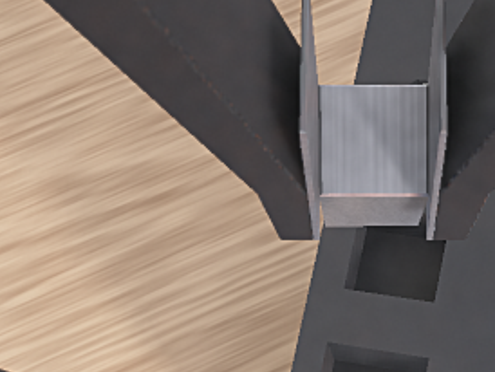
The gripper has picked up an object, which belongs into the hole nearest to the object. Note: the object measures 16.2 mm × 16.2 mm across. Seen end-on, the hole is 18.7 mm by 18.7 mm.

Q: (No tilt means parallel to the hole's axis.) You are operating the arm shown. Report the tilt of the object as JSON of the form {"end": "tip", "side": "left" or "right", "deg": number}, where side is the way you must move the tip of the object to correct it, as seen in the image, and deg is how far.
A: {"end": "tip", "side": "right", "deg": 3}
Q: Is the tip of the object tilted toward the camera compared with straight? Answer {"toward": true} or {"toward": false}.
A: {"toward": false}
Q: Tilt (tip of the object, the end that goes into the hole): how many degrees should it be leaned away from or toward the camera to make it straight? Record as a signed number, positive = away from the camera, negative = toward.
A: -17°
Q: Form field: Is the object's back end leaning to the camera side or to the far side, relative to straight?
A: The back end leans 17° to the camera side.
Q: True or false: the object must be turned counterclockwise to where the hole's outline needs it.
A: False
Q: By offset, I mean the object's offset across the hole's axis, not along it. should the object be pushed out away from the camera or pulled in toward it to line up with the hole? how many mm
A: pulled in toward the camera, 0.9 mm
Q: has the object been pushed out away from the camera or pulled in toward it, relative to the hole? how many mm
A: pushed out away from the camera, 0.9 mm
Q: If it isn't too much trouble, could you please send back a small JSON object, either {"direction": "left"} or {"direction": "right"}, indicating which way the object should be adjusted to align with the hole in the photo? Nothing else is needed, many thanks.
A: {"direction": "right"}
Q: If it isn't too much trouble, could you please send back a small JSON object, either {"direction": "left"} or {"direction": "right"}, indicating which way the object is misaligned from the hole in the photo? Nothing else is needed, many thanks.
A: {"direction": "left"}
